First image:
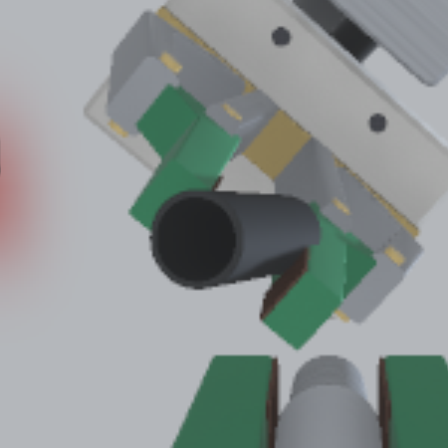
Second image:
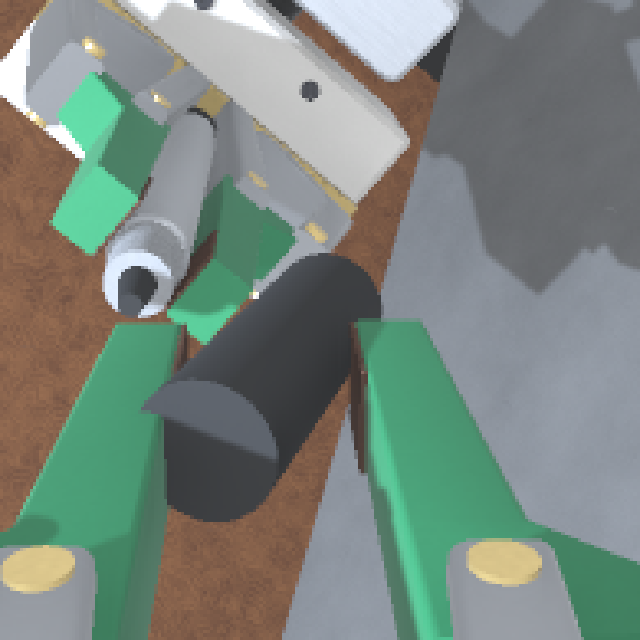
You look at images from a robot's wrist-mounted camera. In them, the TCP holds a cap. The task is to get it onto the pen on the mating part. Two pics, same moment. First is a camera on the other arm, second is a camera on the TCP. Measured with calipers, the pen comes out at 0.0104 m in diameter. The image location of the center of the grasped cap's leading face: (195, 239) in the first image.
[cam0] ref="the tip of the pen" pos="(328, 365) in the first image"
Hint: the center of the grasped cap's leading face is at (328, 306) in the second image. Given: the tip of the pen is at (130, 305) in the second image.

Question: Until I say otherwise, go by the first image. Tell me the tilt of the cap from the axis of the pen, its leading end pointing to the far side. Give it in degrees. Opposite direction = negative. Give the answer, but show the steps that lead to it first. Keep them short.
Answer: Leading end at (195, 239)
30 mm back along its center line: (262, 235)
If it were straight, that would be at (218, 198)
The difference has a component of 25.0 px to the far side
At about 5.96 px/mm, that's 25.0 / 5.96 = 4.2 mm
Its tail end leans asin(4.2 / 30) = 8° that way, so its leading end points to the near side
Answer: -8
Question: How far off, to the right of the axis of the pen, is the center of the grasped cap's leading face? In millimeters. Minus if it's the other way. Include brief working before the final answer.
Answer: Leading end at (195, 239), pen at (328, 365)
Gap along the axis ≈ 3.6 mm
Pushed straight on, it lands at (192, 245)
Its miss has a component of 158.3 px left
Scale that way ≈ 7.4 px/mm
Offset = 158.3 / 7.4 = 21.4 mm
Answer: -21.4
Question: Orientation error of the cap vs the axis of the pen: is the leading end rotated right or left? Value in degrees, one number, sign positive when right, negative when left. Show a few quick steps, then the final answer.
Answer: Leading end at (195, 239)
30 mm back along its center line: (262, 235)
If it were straight, that would be at (218, 198)
The difference has a component of 50.8 px right
At about 6.11 px/mm, that's 50.8 / 6.11 = 8.3 mm
Its tail end leans asin(8.3 / 30) = 16° that way, so its leading end points left
Answer: -16
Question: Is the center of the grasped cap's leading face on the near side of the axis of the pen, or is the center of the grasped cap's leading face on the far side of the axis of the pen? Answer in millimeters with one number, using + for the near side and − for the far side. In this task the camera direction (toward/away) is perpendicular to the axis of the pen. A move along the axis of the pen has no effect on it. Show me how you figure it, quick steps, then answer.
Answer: The first image: leading end at (195, 239), pen at (328, 365)
The second image: leading end at (328, 306), pen at (130, 305)
Let g be the gap along the axis, d the offset away from the first image's camera, and s the offset to the right in the first image
s ≈ -21.4 mm
In the first image it looks 17.1 mm out along the axis: 0.34 g - 0.92 d - 0.21 s = 17.1
In the second image it looks -7.9 mm out along the axis: 0.34 g + 0.93 d - 0.12 s = -7.9
Solving: g = 3.3 mm, d = -12.5 mm
Answer: 12.5
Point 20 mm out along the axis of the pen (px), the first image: (328, 321)
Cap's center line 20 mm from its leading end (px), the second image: (279, 363)
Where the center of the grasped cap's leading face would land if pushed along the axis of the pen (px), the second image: (326, 296)
